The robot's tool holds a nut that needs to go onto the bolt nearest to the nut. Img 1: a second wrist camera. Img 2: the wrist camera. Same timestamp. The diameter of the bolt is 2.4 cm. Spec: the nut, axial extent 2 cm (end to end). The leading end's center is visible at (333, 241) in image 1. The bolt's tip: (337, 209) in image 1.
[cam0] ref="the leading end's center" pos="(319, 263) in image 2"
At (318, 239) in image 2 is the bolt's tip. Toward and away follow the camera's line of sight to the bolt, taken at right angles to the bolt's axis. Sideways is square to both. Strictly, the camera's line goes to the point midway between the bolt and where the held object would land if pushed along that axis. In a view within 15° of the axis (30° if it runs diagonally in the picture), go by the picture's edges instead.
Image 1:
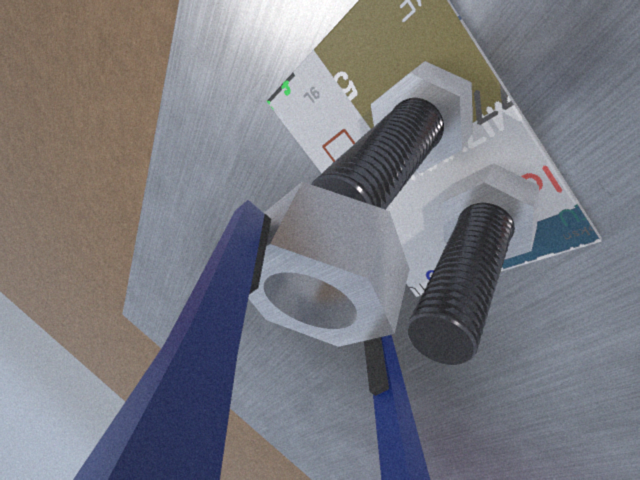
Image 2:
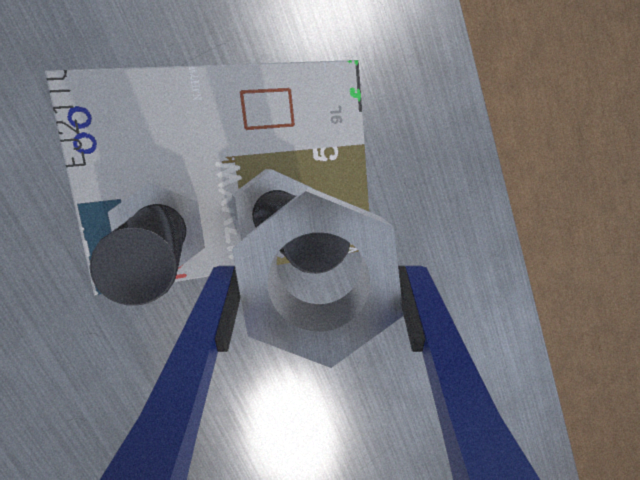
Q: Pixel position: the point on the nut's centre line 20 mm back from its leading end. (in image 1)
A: (309, 301)
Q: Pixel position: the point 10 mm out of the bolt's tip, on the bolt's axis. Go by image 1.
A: (322, 226)
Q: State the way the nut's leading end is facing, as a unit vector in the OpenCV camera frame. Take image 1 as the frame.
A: [0.31, -0.75, 0.59]
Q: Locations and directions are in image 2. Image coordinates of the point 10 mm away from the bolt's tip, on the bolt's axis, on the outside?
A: (327, 245)
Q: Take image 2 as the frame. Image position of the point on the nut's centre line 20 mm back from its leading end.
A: (318, 282)
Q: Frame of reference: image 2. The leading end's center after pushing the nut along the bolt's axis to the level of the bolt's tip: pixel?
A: (306, 253)
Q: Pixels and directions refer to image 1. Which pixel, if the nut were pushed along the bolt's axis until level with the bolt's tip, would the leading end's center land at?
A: (355, 216)
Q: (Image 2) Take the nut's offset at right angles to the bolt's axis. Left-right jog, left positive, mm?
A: -3.9 mm
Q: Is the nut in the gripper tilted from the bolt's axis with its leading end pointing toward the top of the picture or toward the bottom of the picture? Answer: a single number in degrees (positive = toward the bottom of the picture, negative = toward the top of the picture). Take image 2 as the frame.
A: 0.0
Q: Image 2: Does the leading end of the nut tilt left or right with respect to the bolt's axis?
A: Right
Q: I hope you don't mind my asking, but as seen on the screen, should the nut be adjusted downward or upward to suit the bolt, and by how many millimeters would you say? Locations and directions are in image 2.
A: Upward, 4.4 mm
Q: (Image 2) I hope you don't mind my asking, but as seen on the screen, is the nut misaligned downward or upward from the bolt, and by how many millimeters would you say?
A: Downward, 4.4 mm
